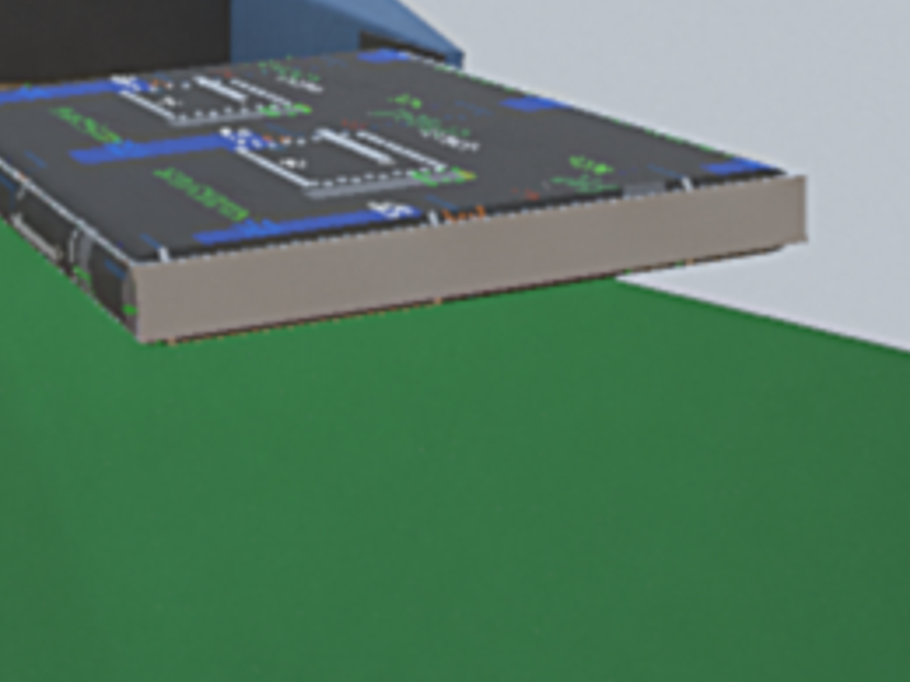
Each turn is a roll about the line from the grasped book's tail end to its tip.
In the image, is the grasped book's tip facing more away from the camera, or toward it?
Toward
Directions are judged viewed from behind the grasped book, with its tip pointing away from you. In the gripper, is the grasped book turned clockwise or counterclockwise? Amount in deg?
Clockwise, 6 deg
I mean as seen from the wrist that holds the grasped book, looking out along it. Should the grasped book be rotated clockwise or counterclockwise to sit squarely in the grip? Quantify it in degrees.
Counterclockwise, 6 deg
